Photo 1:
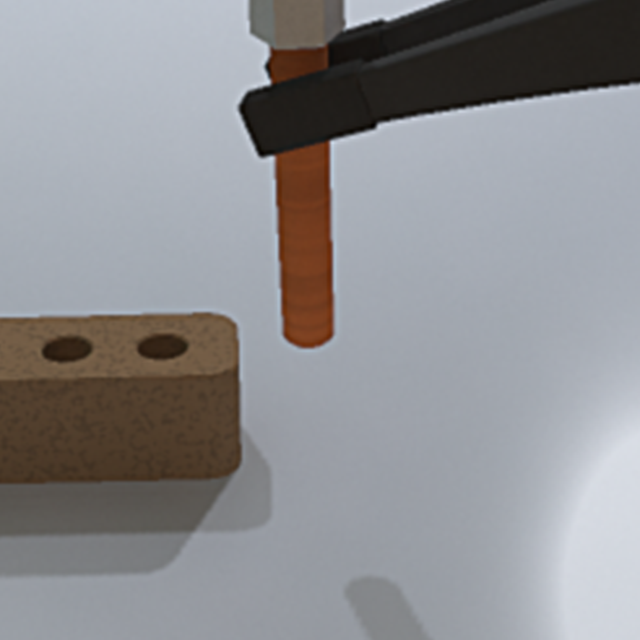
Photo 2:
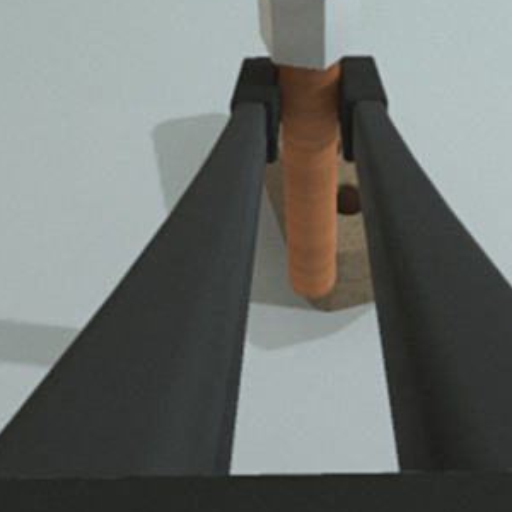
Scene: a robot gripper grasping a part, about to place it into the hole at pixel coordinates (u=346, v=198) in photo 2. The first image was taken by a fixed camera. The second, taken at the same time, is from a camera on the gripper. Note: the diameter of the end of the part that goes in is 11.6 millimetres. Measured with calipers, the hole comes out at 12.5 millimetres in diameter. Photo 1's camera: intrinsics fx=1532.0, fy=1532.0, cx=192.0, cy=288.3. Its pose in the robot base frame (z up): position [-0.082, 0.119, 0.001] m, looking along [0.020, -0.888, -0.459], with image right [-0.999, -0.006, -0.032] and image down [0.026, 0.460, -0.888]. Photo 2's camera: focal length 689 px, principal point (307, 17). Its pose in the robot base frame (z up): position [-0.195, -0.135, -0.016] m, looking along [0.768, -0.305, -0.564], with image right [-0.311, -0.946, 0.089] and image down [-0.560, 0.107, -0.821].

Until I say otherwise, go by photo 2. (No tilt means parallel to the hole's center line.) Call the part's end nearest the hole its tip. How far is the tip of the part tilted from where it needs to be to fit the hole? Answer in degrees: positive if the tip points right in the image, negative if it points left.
+5.8°
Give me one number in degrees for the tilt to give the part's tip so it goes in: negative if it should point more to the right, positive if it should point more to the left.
+5.8°
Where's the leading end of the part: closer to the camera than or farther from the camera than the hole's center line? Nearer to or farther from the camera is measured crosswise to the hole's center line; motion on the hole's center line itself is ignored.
closer
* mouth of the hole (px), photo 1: (162, 346)
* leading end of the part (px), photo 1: (308, 336)
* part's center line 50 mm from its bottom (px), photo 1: (301, 137)
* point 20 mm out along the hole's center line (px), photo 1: (158, 272)
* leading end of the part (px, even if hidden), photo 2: (311, 280)
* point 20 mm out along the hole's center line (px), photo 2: (354, 152)
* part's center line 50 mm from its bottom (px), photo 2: (309, 132)
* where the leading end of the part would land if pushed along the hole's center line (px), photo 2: (306, 315)
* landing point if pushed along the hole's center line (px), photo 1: (308, 394)
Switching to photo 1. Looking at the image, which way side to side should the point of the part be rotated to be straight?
Left
